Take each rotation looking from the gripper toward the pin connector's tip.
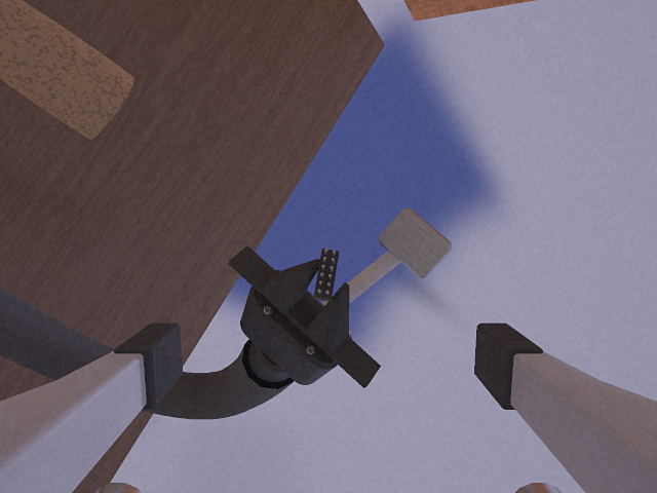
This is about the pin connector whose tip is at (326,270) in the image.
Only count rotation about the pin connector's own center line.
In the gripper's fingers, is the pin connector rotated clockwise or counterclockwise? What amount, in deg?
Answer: 32° clockwise

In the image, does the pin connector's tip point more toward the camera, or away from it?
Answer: Toward
